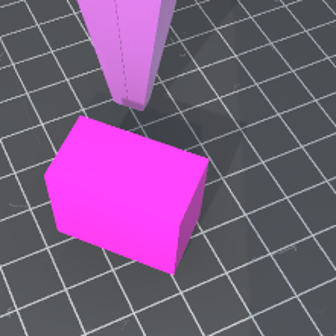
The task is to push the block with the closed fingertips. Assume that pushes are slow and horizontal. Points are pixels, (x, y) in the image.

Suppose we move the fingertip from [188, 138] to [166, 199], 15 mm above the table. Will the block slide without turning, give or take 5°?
No.
